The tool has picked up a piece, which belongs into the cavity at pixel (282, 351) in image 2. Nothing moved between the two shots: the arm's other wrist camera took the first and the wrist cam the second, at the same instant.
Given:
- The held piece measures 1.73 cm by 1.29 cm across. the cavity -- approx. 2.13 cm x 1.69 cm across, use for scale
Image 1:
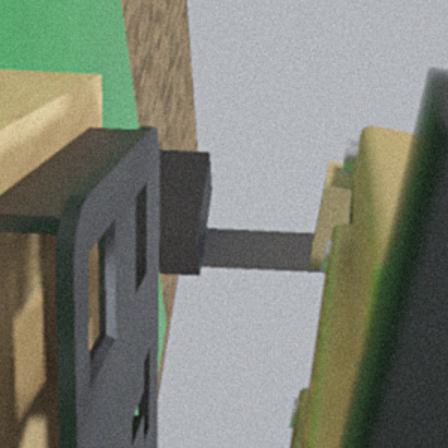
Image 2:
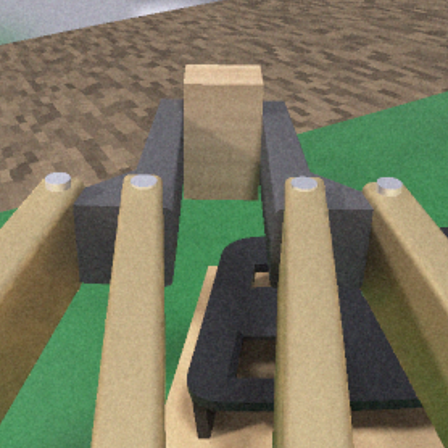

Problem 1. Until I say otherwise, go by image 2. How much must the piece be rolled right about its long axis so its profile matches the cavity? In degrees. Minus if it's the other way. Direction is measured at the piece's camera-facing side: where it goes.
-8
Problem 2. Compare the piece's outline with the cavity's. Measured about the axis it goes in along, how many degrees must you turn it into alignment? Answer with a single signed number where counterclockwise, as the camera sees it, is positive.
-8 degrees
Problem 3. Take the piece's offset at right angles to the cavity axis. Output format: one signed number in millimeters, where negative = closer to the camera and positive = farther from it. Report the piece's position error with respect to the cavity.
17
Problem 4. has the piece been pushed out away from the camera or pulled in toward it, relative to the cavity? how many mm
pushed out away from the camera, 17 mm
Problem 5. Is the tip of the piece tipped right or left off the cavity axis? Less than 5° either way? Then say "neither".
left
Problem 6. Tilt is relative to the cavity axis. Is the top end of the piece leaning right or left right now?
Right
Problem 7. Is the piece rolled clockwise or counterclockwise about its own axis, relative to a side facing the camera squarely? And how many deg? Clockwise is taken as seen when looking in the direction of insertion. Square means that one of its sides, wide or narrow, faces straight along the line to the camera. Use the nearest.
counterclockwise, 1°
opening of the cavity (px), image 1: (103, 300)
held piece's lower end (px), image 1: (318, 212)
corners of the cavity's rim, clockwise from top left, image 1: (113, 228), (114, 334), (92, 376), (90, 259)
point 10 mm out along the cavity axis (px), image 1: (159, 302)
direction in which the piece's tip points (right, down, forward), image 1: [-0.98, -0.19, 0.00]
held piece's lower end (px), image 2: (221, 186)
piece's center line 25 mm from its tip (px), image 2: (223, 89)
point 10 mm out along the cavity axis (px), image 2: (280, 318)
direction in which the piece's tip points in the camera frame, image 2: [0.01, 0.93, 0.37]
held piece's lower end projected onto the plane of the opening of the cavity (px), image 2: (235, 316)
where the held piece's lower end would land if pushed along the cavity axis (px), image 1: (121, 203)
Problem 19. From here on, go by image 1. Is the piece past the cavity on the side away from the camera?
Yes
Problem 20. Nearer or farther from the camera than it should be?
farther
